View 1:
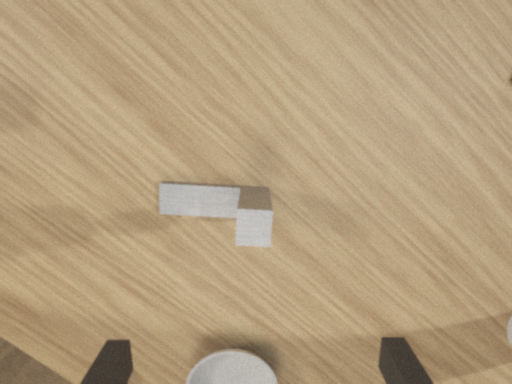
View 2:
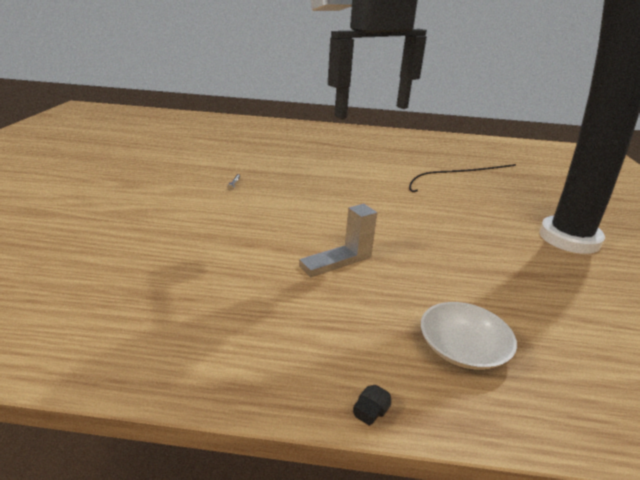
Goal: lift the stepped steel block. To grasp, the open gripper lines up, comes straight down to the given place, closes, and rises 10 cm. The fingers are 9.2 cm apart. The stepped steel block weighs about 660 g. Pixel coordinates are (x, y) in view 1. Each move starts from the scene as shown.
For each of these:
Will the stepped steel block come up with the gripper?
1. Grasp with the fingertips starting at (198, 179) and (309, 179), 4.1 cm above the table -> No.
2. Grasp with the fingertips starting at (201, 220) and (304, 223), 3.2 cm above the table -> Yes.
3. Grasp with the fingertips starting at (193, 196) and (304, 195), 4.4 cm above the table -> Yes.
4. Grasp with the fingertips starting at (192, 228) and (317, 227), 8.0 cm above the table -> No.
